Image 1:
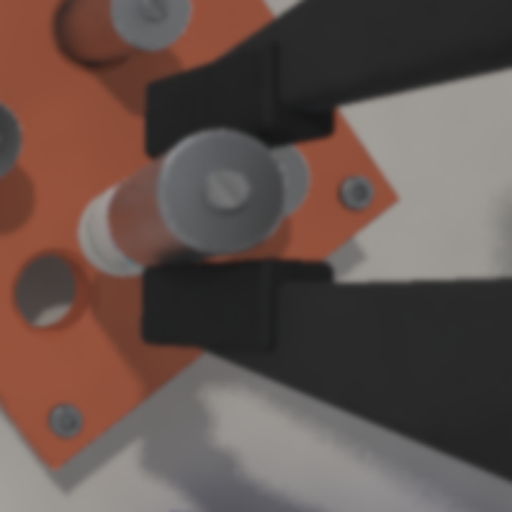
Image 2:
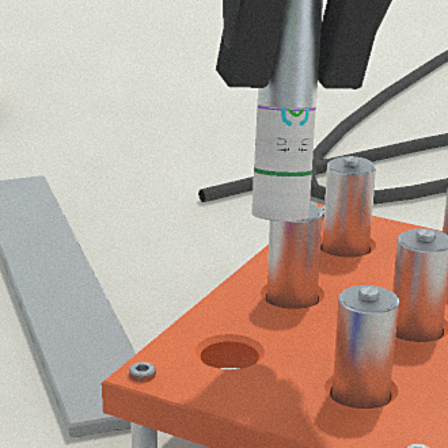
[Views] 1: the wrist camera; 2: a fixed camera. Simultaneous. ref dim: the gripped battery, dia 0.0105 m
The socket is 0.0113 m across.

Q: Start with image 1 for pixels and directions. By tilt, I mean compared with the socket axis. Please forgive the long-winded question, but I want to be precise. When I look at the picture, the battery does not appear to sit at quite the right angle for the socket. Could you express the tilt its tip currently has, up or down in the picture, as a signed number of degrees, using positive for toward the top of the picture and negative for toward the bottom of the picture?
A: -4.8°
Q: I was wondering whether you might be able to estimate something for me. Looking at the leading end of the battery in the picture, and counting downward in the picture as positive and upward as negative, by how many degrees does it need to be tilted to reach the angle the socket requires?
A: -4.8°
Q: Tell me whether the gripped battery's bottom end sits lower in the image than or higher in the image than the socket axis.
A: higher
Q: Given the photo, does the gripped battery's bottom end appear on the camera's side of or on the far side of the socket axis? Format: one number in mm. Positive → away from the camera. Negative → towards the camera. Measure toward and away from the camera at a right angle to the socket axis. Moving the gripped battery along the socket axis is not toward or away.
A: -3.4
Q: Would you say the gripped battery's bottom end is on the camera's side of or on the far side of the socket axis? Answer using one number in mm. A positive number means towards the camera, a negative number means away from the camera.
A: +3.4
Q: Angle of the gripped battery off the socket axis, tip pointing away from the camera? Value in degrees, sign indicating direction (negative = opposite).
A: +13.9
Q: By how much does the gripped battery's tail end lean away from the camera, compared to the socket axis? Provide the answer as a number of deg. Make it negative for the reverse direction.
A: -13.9
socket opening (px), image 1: [56, 293]
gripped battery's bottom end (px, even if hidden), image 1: [122, 233]
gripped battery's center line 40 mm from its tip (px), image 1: [210, 196]
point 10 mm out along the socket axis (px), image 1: [81, 302]
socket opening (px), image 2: [229, 351]
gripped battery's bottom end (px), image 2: [280, 216]
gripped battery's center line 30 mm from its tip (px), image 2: [290, 46]
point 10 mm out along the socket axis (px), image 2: [230, 305]
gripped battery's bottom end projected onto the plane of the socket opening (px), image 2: [275, 338]
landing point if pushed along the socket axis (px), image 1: [49, 222]
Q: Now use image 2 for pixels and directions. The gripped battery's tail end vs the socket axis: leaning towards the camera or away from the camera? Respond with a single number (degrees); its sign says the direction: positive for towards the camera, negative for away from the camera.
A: -14.6
